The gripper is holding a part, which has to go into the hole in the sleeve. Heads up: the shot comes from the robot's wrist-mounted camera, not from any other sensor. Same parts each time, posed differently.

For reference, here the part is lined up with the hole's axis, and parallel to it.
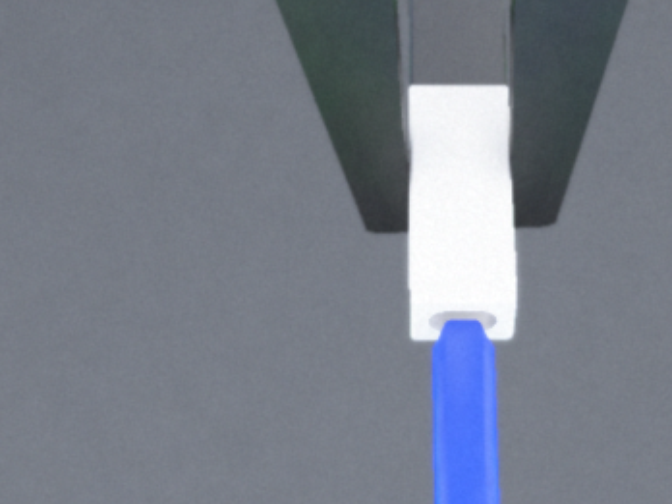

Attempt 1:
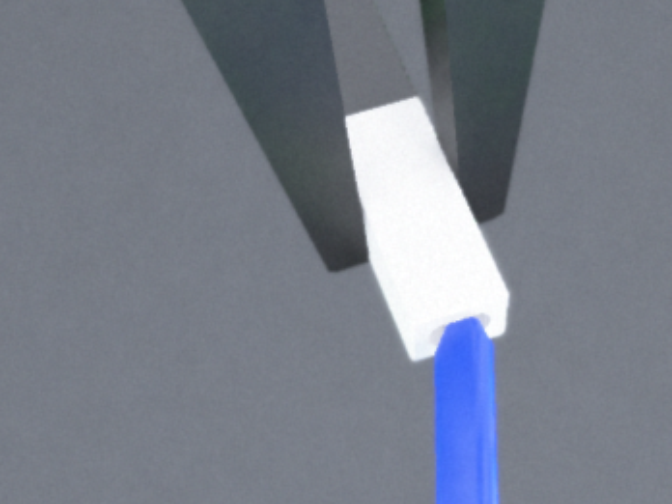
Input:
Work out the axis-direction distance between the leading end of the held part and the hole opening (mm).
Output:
0.9
